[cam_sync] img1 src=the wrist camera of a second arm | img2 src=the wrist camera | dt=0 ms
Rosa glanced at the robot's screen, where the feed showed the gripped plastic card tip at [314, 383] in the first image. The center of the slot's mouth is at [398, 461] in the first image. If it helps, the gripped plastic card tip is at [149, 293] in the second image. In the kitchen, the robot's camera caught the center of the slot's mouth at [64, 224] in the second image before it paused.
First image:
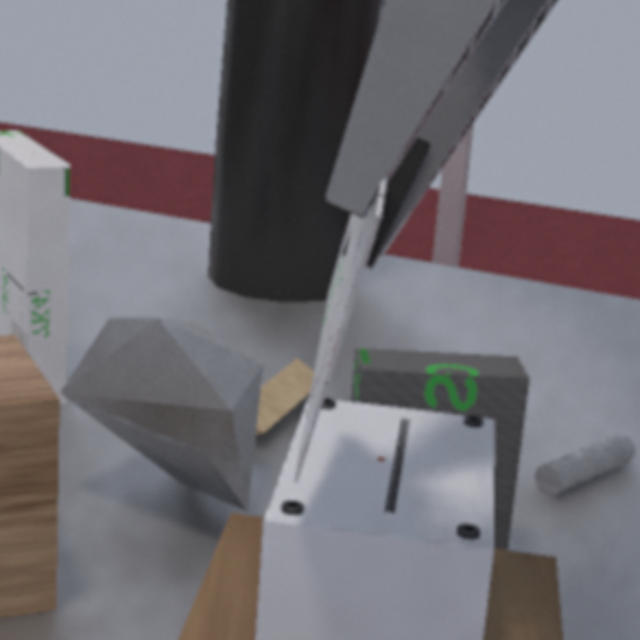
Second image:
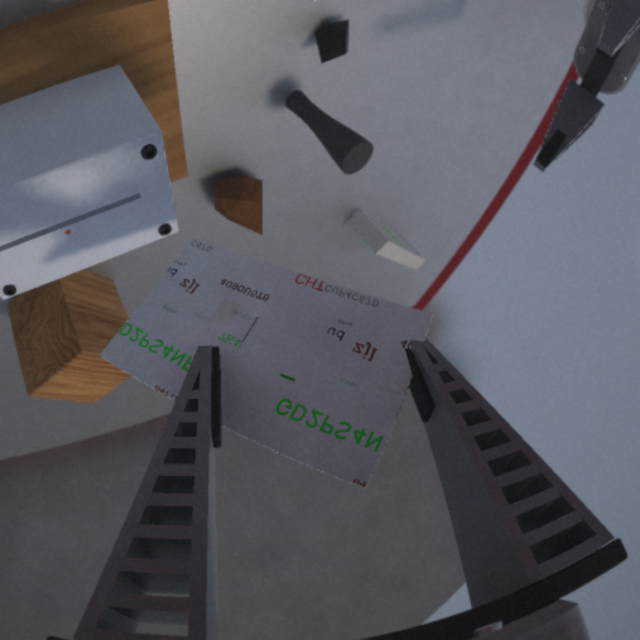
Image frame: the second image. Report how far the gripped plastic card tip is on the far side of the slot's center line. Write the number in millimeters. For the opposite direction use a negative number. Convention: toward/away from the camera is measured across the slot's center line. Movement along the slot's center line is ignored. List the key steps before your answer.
The second image: tip at [149, 293], slot at [64, 224]
The first image: tip at [314, 383], slot at [398, 461]
Let g be the gap along the axis, d the offset away from the second image's camera, and s the offset to the right in the second image
s ≈ 18.3 mm
In the second image it looks 30.2 mm out along the axis: 0.72 g + 0.69 d - 0.06 s = 30.2
In the first image it looks -20.5 mm across the axis (right is positive): -1.0 d - 0.05 s = -20.5
Solving: g = 24.7 mm, d = 19.6 mm
Answer: 19.6
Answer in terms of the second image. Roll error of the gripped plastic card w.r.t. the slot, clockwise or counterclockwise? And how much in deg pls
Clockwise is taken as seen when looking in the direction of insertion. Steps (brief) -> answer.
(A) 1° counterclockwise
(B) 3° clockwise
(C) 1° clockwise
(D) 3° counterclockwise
Across its tip, its midline runs from [102, 352] to [191, 241]
Matched to the slot, that would run from [100, 350] to [192, 243]
So it's rolled about 3° counterclockwise
Answer: D
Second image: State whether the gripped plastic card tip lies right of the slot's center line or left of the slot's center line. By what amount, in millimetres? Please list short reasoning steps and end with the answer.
Tip at [149, 293], slot at [64, 224]
Gap along the axis ≈ 24.7 mm
Pushed straight in, it lands at [125, 241]
Its miss has a component of 51.7 px right
Scale that way ≈ 2.83 px/mm
Offset = 51.7 / 2.83 = 18.3 mm
Answer: Right, 18.3 mm
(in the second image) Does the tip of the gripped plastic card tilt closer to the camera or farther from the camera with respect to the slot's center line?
Farther
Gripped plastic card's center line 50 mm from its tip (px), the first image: [356, 239]
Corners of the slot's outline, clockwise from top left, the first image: [400, 418], [410, 419], [395, 513], [383, 511]
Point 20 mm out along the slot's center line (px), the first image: [405, 384]
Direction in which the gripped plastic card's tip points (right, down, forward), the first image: [-0.11, 0.62, 0.78]
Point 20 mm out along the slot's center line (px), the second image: [78, 269]
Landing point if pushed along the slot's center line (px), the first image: [306, 482]
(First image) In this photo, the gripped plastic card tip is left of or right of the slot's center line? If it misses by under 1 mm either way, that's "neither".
Left
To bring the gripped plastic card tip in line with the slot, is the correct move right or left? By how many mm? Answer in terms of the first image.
Right, 21.0 mm
